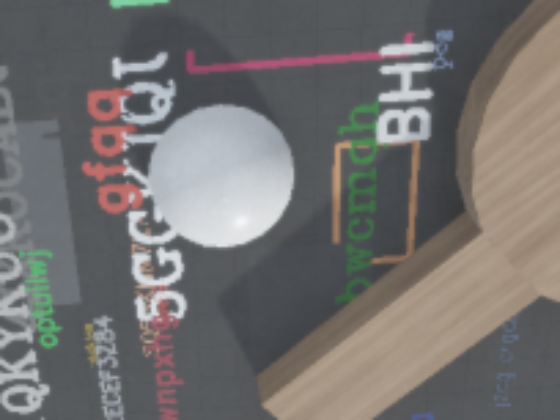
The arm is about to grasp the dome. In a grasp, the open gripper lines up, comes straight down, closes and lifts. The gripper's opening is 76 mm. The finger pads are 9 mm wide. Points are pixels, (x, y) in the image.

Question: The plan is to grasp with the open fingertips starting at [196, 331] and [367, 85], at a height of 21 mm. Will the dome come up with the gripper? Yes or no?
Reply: No
